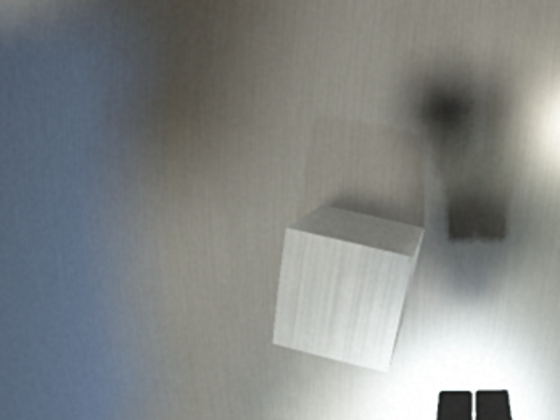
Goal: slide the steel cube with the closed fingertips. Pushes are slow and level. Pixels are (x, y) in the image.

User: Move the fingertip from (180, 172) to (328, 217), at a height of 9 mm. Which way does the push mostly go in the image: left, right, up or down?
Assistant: right

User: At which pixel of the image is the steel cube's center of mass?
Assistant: (351, 282)

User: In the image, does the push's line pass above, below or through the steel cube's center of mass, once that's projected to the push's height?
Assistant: Above it

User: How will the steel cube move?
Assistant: It slides, and turns clockwise by about 30° (seen from above).
